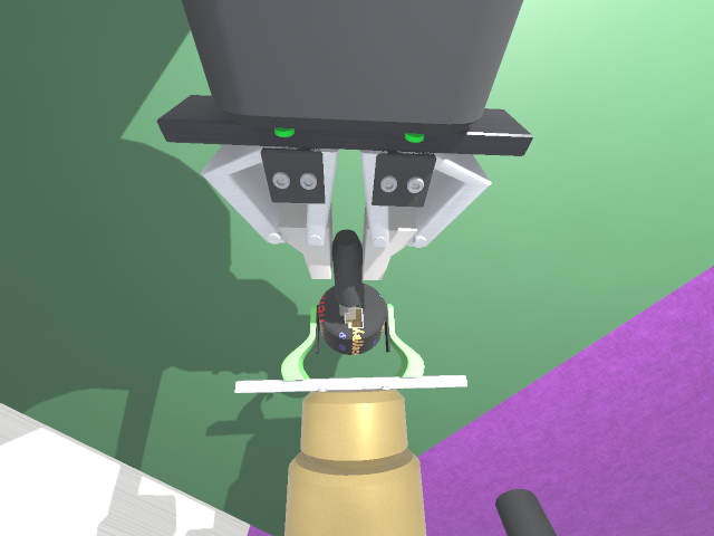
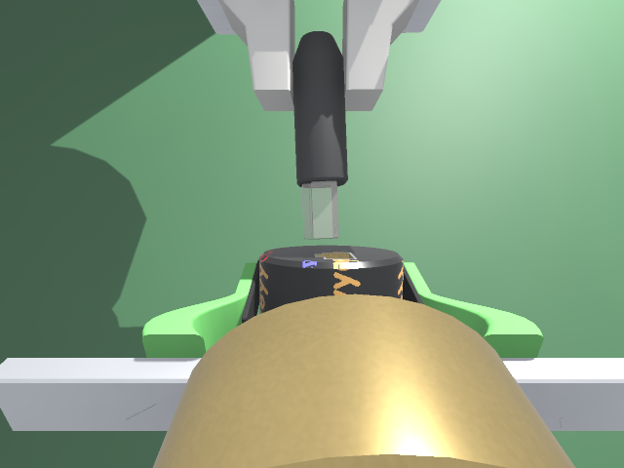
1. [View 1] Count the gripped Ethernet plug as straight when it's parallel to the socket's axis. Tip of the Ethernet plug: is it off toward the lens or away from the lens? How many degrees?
Toward the lens, 4°

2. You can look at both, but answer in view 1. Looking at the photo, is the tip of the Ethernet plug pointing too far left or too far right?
It's pointing too far right.

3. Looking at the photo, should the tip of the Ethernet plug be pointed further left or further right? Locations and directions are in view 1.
It should be pointed further left.

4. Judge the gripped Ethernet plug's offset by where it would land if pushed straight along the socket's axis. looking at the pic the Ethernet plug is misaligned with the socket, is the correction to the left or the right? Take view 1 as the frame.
to the right
